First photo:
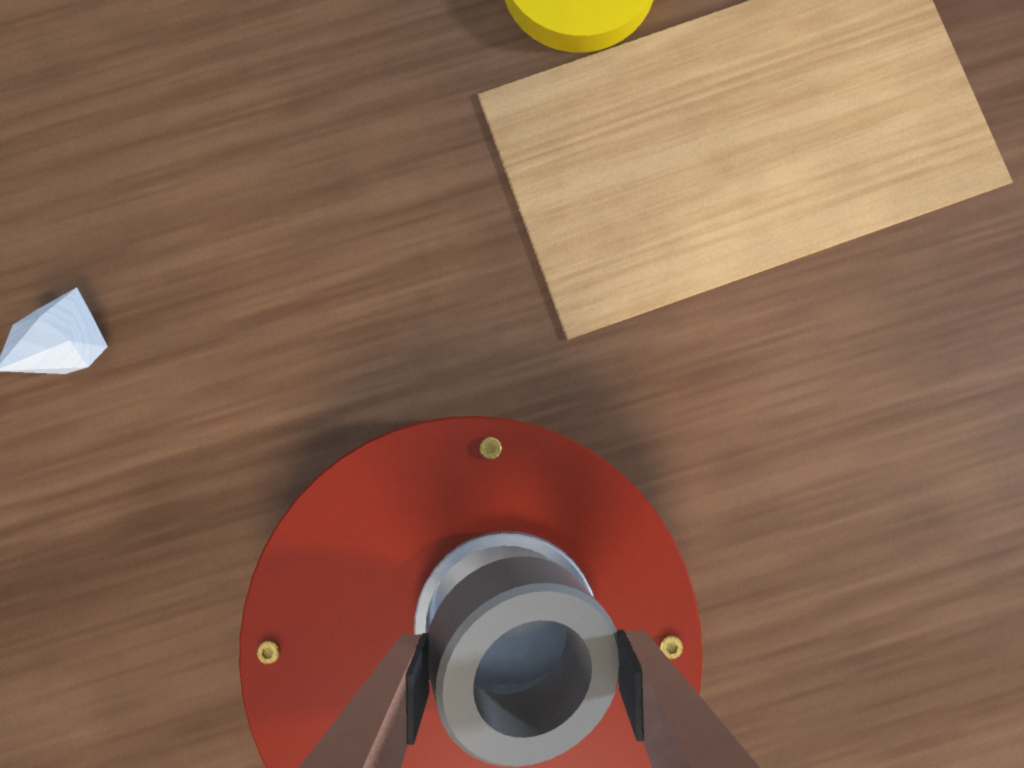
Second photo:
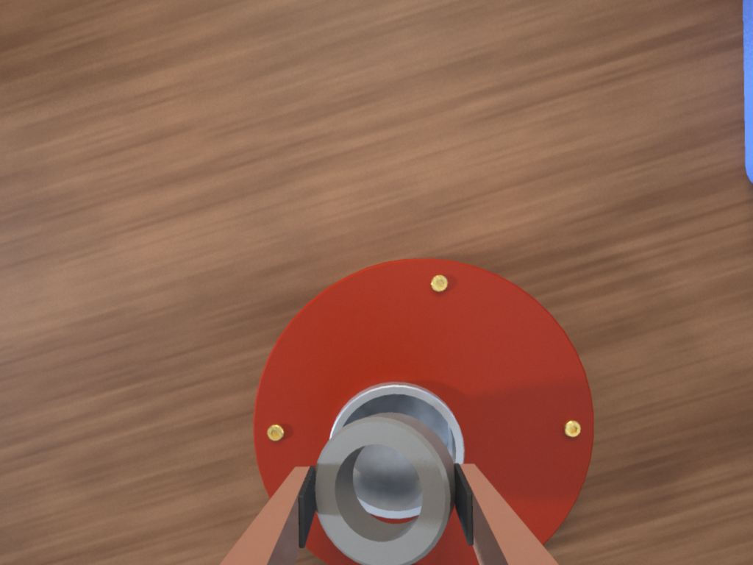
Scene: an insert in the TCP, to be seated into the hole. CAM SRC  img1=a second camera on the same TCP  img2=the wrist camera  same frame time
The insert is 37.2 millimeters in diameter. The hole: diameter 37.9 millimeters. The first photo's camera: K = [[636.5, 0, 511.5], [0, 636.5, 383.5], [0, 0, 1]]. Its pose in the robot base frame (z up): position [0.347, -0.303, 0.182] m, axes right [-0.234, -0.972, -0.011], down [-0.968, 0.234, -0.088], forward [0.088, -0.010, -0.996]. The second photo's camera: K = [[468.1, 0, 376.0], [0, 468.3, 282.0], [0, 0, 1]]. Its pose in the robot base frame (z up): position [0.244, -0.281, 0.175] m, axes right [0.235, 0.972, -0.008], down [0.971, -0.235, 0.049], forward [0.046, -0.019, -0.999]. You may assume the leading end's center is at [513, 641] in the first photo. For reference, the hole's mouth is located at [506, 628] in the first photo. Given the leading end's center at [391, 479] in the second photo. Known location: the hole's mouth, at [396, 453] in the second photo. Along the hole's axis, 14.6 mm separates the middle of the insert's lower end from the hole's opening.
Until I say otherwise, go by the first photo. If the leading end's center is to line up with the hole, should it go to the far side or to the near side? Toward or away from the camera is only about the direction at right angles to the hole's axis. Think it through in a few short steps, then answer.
The first photo: leading end at [513, 641], hole at [506, 628]
The second photo: leading end at [391, 479], hole at [396, 453]
Let g be the gap along the axis, d the offset away from the first photo's camera, and s the offset to the right in the first photo
s ≈ 1.7 mm
In the first photo it looks 2.4 mm out along the axis: 0.28 g + 0.96 d - 0.02 s = 2.4
In the second photo it looks 7.0 mm out along the axis: 0.39 g - 0.91 d - 0.12 s = 7.0
Solving: g = 14.5 mm, d = -1.7 mm
=> Far side

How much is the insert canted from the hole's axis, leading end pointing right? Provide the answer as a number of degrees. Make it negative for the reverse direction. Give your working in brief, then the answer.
Leading end at [513, 641]
10 mm back along its center line: [527, 667]
If it were straight, that would be at [513, 657]
The difference has a component of 15.0 px right
At about 5.14 px/mm, that's 15.0 / 5.14 = 2.9 mm
Its tail end leans asin(2.9 / 10) = 17° that way, so its leading end points left
=> -17

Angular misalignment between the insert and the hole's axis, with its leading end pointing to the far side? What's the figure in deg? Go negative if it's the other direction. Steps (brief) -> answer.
Leading end at [513, 641]
10 mm back along its center line: [527, 667]
If it were straight, that would be at [513, 657]
The difference has a component of 10.6 px to the far side
At about 5.31 px/mm, that's 10.6 / 5.31 = 2.0 mm
Its tail end leans asin(2.0 / 10) = 12° that way, so its leading end points to the near side
=> -12

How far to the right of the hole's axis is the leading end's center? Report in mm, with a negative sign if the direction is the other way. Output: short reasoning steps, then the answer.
Leading end at [513, 641], hole at [506, 628]
Gap along the axis ≈ 14.6 mm
Pushed straight in, it lands at [514, 621]
Its miss has a component of 7.5 px right
Scale that way ≈ 4.3 px/mm
Offset = 7.5 / 4.3 = 1.7 mm
=> 1.7
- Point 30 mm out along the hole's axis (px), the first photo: [503, 675]
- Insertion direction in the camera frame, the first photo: [0.01, 0.09, 1.00]
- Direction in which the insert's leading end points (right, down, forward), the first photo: [-0.27, -0.13, 0.95]
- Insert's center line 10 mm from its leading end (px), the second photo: [381, 488]
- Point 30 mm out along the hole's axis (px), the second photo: [400, 502]
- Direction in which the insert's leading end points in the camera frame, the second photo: [0.29, 0.17, 0.94]
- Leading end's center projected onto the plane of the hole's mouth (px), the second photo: [390, 457]
